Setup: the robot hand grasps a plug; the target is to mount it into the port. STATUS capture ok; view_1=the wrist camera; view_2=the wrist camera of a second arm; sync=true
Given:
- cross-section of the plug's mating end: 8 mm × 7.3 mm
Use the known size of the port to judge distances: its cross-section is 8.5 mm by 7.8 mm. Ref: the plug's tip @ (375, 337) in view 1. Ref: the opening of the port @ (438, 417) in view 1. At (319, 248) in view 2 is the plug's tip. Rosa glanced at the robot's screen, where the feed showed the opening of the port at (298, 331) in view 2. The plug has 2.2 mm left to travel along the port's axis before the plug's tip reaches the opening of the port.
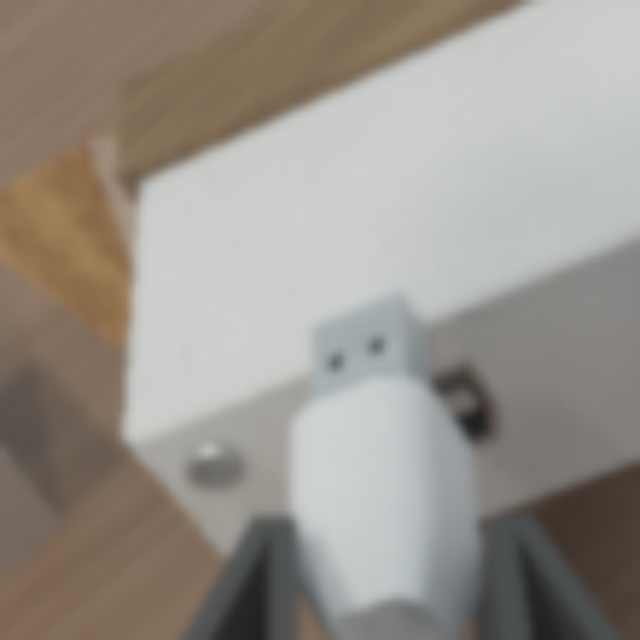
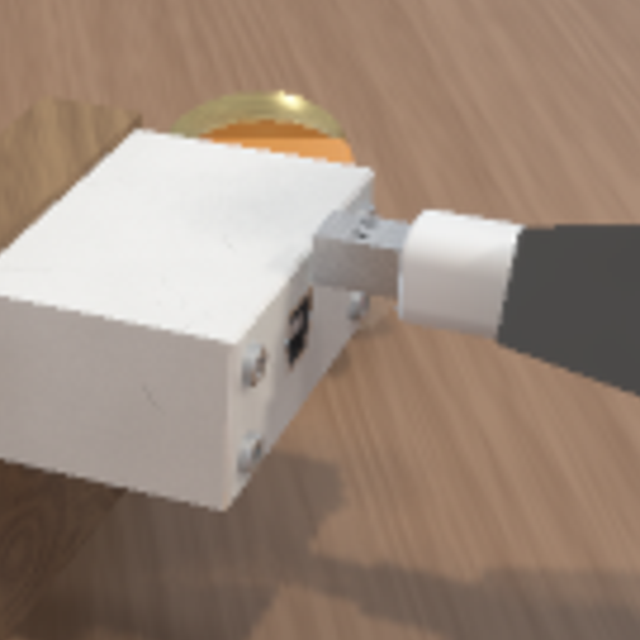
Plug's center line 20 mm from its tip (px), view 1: (384, 518)
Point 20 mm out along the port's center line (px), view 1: (452, 594)
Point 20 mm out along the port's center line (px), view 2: (448, 361)
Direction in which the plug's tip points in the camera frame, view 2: [-0.91, -0.20, 0.37]
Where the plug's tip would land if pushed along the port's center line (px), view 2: (303, 245)
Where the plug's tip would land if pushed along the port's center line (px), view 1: (375, 319)

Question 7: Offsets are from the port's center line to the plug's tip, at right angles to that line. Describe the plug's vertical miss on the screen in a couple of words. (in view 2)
Too far up

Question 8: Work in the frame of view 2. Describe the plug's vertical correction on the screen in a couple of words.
Move it down

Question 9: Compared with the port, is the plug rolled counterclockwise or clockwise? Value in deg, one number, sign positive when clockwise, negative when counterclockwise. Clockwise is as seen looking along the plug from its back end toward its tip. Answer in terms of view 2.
0

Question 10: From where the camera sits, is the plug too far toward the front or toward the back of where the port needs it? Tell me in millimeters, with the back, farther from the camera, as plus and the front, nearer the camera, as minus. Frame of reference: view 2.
-5 mm

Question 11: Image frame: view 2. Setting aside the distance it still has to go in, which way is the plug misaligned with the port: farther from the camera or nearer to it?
Nearer

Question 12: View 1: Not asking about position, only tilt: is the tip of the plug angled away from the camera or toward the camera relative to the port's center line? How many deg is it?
0 degrees
